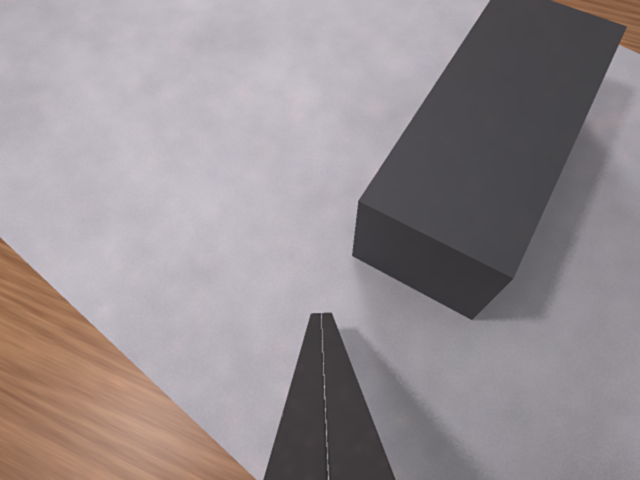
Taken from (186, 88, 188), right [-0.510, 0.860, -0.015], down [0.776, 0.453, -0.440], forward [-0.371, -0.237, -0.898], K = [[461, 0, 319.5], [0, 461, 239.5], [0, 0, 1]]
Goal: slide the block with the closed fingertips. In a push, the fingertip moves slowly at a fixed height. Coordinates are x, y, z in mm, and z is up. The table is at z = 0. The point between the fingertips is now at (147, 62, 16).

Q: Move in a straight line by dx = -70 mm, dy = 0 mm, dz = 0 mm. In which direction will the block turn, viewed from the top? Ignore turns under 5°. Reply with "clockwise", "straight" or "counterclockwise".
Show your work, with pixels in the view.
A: The push goes from (321, 328) to (403, 192).
In the view, it goes mostly up.
The center of mass is at (487, 143). Projected to the push's height, it's at (481, 154).
The push's line passes left of the center of mass.
Pushing up, left of the center of mass, turns it clockwise.
Answer: clockwise
